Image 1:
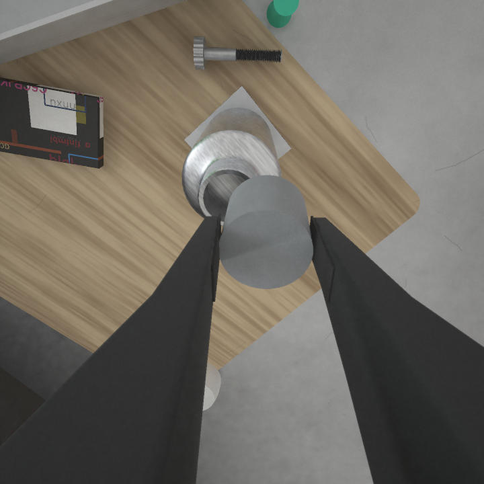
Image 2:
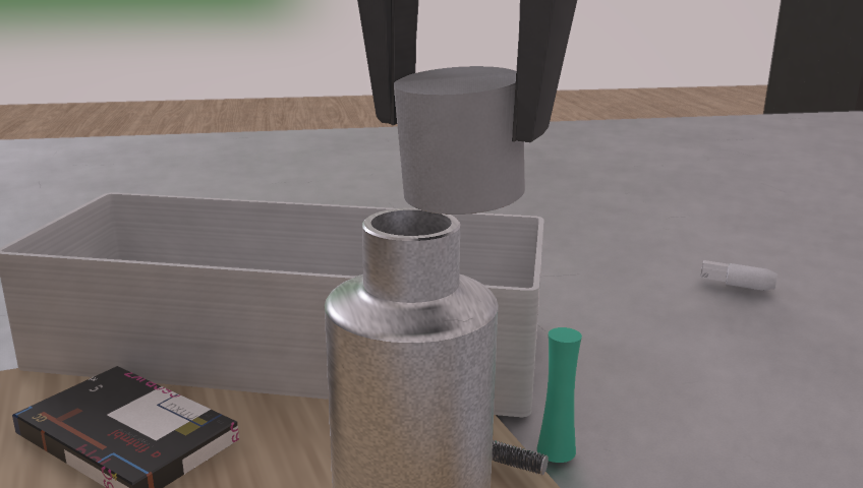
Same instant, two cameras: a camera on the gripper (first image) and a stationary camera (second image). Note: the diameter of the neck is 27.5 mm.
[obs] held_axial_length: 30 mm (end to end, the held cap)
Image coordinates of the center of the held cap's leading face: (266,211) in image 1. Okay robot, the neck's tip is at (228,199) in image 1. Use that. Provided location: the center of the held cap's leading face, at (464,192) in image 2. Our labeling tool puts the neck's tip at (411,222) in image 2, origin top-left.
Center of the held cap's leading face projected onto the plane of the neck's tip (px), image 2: (463,231)
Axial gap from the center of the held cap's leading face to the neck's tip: 11.1 mm
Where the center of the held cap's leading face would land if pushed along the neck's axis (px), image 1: (265,201)
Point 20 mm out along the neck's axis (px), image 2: (411,152)
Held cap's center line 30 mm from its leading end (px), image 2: (457,79)

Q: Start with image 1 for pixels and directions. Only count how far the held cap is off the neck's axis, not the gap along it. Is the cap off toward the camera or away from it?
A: away
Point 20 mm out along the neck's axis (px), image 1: (225,217)
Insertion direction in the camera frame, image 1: [0.02, -0.45, 0.89]

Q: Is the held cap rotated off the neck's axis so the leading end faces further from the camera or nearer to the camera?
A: Nearer

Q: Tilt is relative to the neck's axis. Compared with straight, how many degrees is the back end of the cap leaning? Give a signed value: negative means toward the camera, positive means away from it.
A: +5°

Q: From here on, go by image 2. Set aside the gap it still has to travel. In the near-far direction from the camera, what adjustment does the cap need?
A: Move it farther from the camera.

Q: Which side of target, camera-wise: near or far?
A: Near.

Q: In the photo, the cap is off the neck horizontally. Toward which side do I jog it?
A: The left side

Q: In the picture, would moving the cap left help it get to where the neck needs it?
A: Yes
